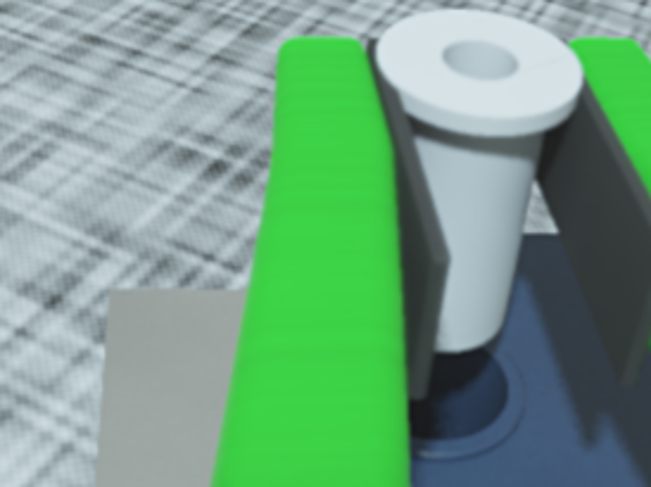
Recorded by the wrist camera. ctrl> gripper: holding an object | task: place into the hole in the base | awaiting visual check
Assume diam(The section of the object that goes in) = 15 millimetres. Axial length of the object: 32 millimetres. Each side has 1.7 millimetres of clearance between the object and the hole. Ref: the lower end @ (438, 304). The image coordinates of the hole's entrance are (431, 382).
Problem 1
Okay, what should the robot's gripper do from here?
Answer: Shift the object 2 mm toward the camera. Then push it straight in.
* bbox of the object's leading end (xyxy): [373, 261, 504, 350]
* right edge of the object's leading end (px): (503, 315)
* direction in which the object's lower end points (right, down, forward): [-0.02, 0.84, 0.55]
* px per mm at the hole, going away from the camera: 6.0

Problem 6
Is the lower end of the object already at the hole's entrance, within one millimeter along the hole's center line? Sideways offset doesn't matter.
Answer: no
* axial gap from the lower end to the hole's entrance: 10 mm
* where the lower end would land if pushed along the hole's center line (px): (427, 367)
